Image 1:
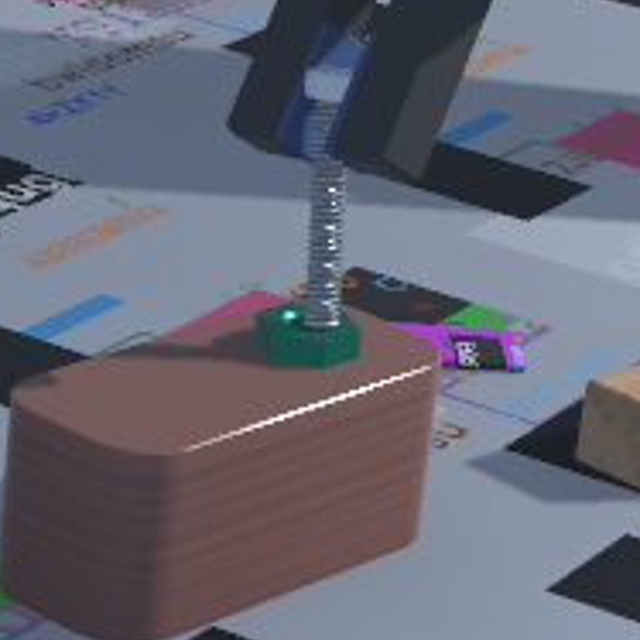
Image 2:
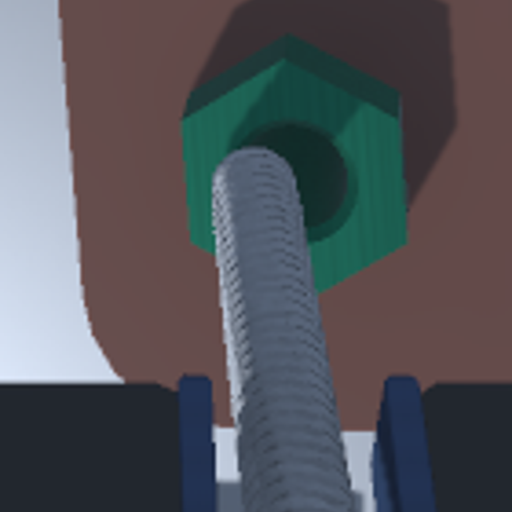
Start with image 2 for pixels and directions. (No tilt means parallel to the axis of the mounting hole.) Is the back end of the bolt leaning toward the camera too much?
No
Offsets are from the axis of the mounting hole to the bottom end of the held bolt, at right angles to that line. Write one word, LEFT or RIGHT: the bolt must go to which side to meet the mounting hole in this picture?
RIGHT
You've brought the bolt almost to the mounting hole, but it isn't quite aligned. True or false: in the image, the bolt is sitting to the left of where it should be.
True
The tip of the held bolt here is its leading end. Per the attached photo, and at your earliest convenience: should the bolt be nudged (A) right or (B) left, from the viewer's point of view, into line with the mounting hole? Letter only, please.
A
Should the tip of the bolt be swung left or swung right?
It should be swung right.
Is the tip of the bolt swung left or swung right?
It's swung left.
